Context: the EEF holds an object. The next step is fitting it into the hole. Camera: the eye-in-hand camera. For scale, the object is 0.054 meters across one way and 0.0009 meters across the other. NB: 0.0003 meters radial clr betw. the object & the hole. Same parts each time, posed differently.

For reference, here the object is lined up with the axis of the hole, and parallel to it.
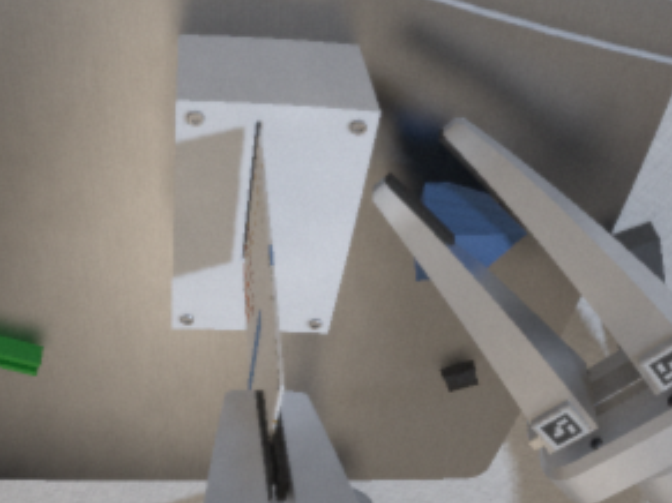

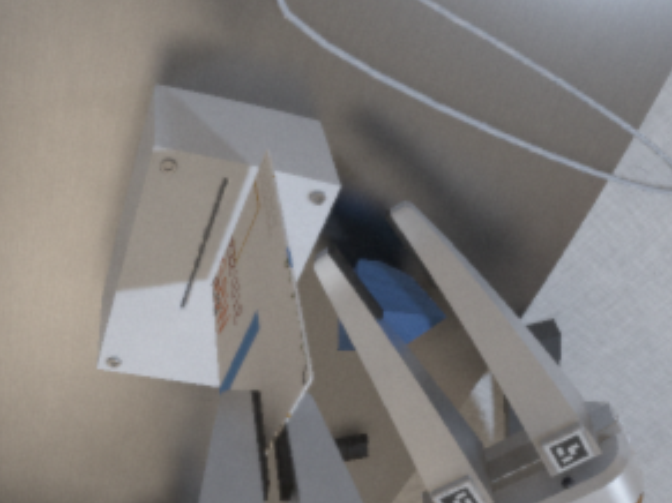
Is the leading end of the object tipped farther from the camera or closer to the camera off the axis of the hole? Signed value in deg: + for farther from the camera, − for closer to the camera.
-1
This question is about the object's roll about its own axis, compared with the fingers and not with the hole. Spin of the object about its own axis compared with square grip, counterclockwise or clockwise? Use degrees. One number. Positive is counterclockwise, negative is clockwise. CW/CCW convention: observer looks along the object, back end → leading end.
-14
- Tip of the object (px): [238, 220]
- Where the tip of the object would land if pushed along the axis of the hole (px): [238, 214]

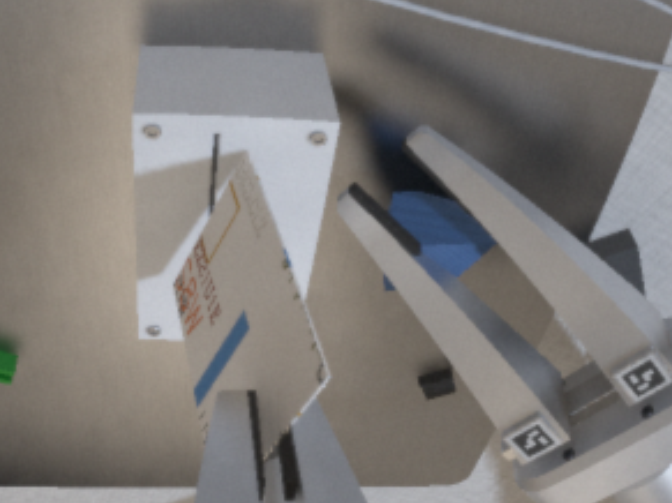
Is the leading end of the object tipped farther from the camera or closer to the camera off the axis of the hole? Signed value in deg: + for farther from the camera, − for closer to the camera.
3
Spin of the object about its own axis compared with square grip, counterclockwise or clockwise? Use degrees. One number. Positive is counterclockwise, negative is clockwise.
-22
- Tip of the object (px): [208, 221]
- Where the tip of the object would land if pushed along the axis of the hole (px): [208, 213]

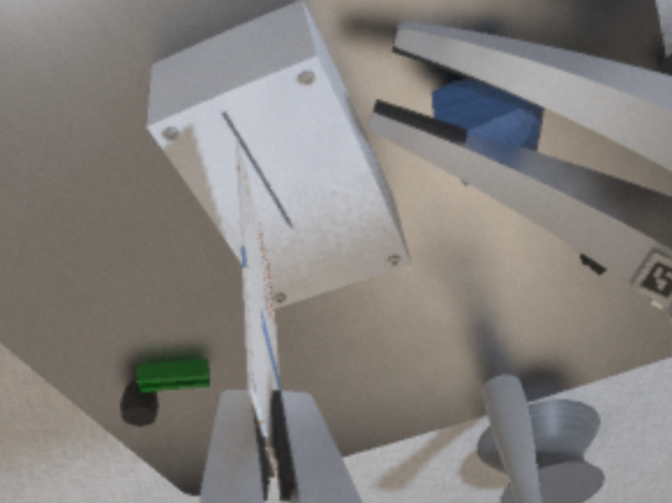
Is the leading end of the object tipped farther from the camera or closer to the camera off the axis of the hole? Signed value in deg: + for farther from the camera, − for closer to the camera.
0
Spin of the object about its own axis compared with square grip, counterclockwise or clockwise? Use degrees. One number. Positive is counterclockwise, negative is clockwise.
15
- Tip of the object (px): [254, 208]
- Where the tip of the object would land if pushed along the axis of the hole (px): [250, 157]

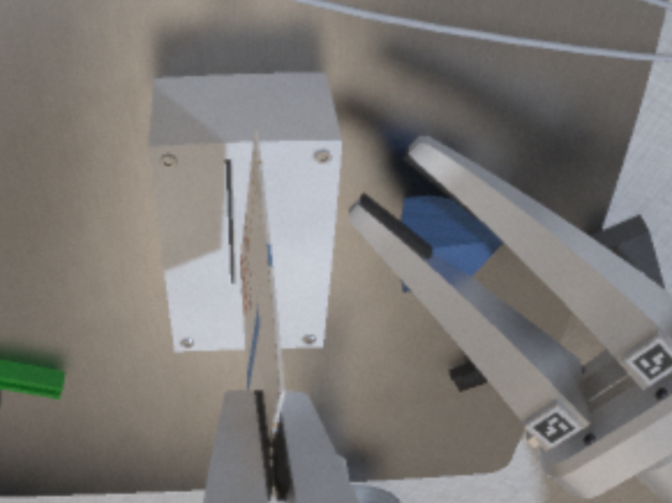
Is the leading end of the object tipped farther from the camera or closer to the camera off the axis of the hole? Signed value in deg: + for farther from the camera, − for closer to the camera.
-2
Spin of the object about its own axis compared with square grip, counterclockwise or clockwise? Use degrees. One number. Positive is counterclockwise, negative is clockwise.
0
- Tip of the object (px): [248, 201]
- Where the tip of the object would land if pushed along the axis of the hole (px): [246, 179]

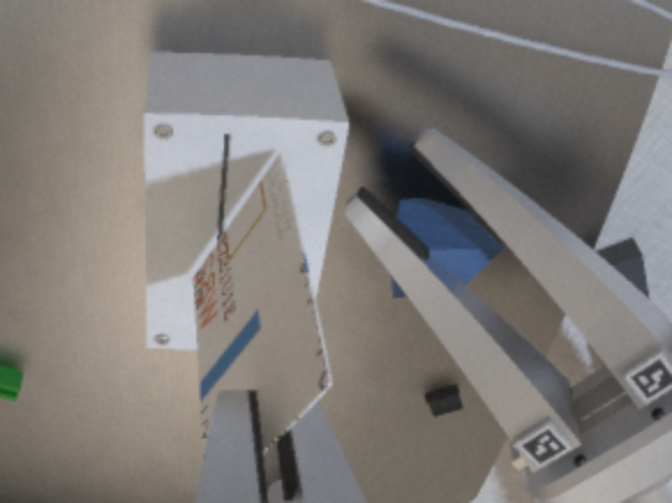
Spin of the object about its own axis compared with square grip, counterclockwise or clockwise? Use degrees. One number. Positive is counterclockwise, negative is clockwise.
-25
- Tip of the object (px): [234, 218]
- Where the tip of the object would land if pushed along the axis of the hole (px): [234, 212]

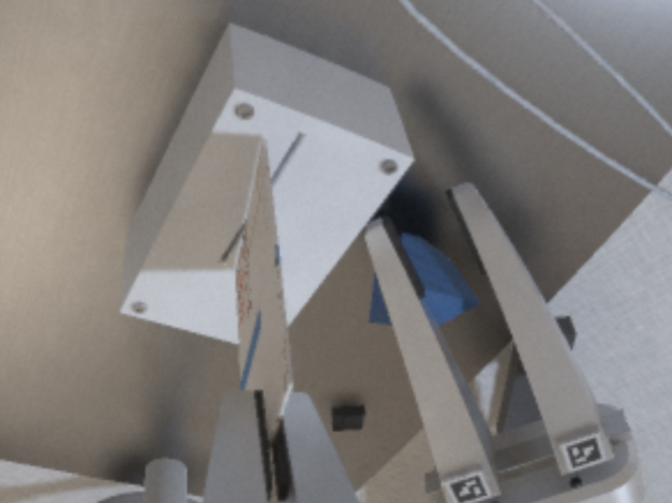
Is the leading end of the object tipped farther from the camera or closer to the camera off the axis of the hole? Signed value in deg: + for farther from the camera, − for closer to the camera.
0
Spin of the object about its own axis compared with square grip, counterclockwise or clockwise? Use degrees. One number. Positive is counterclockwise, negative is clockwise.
-4
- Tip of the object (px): [249, 210]
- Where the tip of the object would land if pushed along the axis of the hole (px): [249, 207]

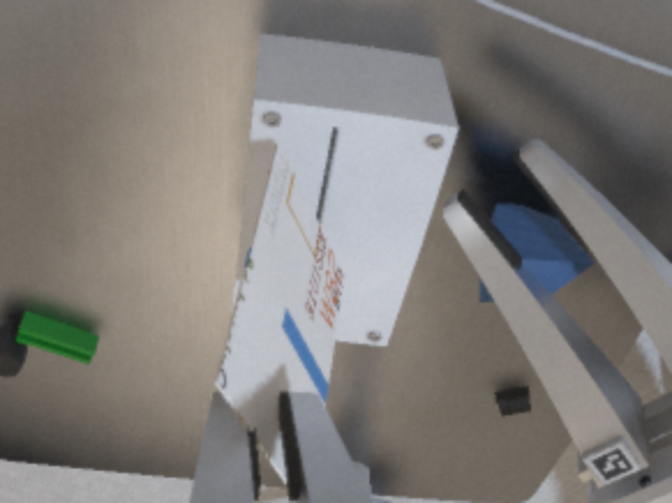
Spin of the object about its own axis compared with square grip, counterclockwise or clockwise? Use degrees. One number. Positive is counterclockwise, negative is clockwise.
29
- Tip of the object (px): [312, 213]
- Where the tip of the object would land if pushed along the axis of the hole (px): [312, 205]
